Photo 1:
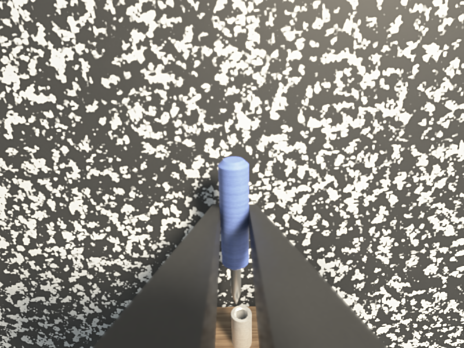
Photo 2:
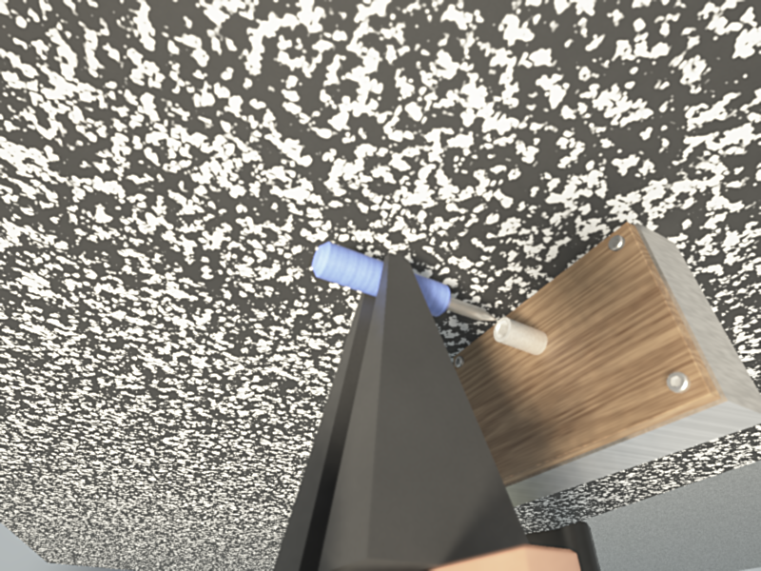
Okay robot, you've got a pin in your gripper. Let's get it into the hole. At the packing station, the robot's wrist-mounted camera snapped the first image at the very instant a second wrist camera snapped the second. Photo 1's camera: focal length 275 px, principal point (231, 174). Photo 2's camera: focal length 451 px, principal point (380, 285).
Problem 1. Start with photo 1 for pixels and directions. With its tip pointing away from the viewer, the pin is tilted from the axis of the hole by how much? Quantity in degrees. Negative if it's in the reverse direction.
2
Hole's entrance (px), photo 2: (502, 329)
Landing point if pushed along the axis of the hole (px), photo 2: (496, 319)
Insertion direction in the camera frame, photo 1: [0.02, 0.94, 0.33]
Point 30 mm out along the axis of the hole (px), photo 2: (429, 302)
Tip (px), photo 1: (236, 303)
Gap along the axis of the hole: 0.2 mm
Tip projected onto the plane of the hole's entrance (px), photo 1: (236, 303)
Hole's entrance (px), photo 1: (241, 313)
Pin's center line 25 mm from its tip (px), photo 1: (235, 258)
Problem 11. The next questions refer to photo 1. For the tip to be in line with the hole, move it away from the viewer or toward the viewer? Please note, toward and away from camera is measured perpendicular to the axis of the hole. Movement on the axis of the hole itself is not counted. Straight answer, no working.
Toward
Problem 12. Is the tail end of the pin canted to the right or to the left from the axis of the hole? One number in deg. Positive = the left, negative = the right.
0
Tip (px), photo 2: (495, 319)
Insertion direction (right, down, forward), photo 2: [0.88, 0.33, 0.34]
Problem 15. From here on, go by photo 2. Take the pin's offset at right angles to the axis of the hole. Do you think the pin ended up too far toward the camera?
No
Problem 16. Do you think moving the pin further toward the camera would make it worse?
No
